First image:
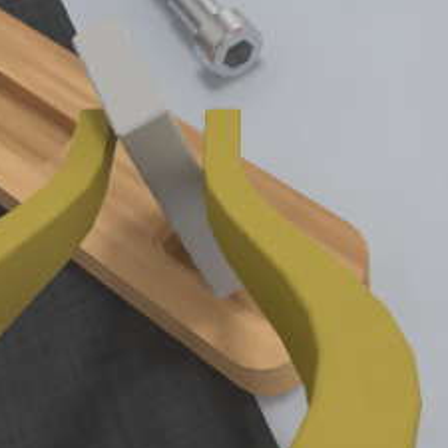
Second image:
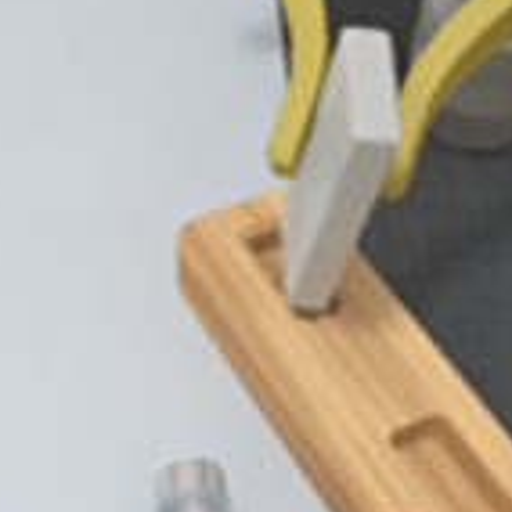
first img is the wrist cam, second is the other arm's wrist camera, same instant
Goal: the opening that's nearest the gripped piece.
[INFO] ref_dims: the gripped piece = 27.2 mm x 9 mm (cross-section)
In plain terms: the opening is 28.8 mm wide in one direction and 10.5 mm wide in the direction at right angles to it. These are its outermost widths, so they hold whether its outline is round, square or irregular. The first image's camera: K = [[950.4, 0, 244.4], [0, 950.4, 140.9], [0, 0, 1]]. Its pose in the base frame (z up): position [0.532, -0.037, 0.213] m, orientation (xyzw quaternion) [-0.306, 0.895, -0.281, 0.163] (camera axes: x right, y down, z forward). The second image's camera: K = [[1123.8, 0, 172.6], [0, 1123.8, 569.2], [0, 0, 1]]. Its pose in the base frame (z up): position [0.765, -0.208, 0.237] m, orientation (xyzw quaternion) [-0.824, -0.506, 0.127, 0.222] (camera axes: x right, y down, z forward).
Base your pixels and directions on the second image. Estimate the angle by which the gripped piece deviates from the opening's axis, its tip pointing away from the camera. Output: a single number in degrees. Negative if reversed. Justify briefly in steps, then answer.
Tip at [302, 258]
50 mm back along its center line: [372, 83]
If it were straight, that would be at [333, 59]
The difference has a component of 15.2 px closer to the camera
At about 3.51 px/mm, that's 15.2 / 3.51 = 4.3 mm
Its tail end leans asin(4.3 / 50) = 5° that way, so its tip points farther from the camera
Answer: 5

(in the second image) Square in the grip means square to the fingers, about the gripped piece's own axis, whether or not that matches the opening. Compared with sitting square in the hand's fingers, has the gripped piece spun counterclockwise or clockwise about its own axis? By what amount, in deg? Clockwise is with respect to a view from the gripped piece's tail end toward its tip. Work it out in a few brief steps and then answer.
Across its tip, its midline runs from [285, 257] to [319, 260]
Square in the fingers, that would run from [286, 251] to [318, 265]
So it's rolled about 24° counterclockwise
Answer: Counterclockwise, 24°

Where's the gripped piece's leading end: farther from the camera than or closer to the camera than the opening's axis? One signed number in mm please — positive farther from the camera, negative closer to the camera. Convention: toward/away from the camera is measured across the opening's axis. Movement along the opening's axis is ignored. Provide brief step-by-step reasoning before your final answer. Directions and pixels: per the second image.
The second image: tip at [302, 258], opening at [294, 267]
The first image: tip at [213, 241], opening at [225, 260]
Let g be the gap along the axis, d the offset away from the second image's camera, and s the offset to the right in the second image
s ≈ 1.4 mm
In the second image it looks 2.0 mm out along the axis: 0.71 g + 0.71 d = 2.0
In the first image it looks 4.4 mm out along the axis: 0.52 g - 0.86 d + 0.01 s = 4.4
Solving: g = 4.9 mm, d = -2.1 mm
Answer: -2.1

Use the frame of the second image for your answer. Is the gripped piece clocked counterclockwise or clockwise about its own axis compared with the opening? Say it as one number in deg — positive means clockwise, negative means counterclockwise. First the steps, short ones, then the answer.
Across its tip, its midline runs from [285, 257] to [319, 260]
Matched to the opening, that would run from [287, 263] to [317, 253]
So it's rolled about 26° clockwise
Answer: 26

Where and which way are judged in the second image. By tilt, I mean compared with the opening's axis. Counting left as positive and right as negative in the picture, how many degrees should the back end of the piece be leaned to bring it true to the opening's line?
9°

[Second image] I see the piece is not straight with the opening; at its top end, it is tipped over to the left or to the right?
It is tipped to the right.
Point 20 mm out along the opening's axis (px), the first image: [211, 206]
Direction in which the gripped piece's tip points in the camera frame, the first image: [0.28, 0.62, 0.73]
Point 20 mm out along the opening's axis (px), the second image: [305, 198]
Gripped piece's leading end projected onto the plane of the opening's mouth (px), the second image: [300, 274]
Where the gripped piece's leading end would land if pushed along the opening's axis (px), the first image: [216, 253]

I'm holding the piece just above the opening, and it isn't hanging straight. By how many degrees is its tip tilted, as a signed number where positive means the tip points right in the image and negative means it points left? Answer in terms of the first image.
9°

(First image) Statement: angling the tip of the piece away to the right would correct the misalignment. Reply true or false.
false
